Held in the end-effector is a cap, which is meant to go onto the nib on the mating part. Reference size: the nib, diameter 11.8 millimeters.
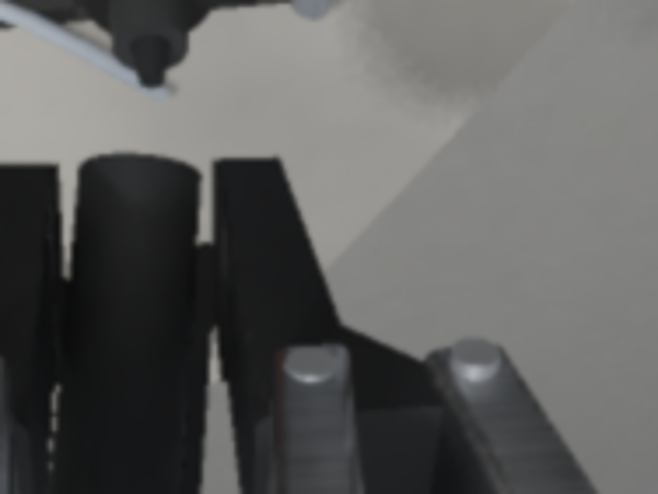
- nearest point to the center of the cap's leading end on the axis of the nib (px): (154, 163)
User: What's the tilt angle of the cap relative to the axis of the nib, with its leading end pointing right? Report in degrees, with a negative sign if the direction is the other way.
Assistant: 6
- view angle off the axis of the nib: 51 degrees
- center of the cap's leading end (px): (140, 170)
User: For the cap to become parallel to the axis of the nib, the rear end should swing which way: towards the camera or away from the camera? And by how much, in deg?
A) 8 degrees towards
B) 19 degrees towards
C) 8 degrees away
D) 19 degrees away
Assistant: B
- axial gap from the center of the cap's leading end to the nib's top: 13.6 mm
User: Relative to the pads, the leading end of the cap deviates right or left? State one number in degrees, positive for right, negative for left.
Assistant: 6
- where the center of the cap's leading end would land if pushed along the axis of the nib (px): (138, 87)
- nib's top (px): (151, 80)
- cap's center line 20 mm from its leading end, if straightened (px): (143, 306)
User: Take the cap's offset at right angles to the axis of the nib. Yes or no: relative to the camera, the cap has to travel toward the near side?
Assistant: Yes
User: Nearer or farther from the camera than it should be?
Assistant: farther
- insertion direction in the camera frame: [-0.01, -0.74, 0.67]
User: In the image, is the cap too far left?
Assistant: Yes
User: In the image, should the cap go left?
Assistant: No
